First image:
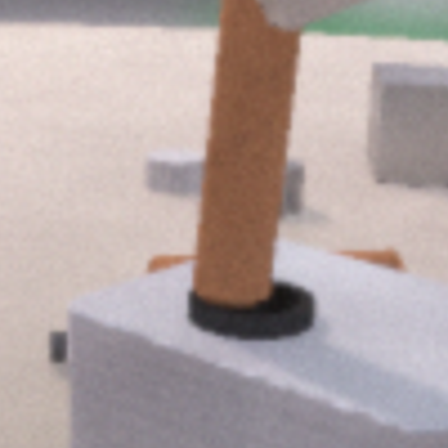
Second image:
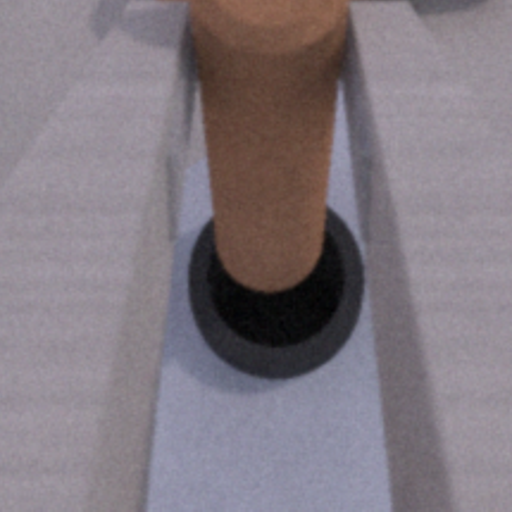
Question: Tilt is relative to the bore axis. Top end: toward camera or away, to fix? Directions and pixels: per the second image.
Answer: away

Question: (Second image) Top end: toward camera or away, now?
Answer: toward

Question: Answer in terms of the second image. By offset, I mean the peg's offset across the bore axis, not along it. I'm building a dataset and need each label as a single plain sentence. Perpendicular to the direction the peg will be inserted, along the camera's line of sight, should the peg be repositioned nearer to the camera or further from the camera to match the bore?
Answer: It should be repositioned nearer to the camera.

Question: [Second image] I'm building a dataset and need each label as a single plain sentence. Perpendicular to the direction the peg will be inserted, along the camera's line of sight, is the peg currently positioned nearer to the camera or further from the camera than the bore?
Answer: It is positioned further from the camera.

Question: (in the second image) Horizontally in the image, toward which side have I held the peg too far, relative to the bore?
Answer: The left.

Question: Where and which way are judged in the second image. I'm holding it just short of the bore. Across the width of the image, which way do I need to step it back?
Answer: To the right.

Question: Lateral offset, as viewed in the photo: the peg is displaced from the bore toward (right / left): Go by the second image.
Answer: Left
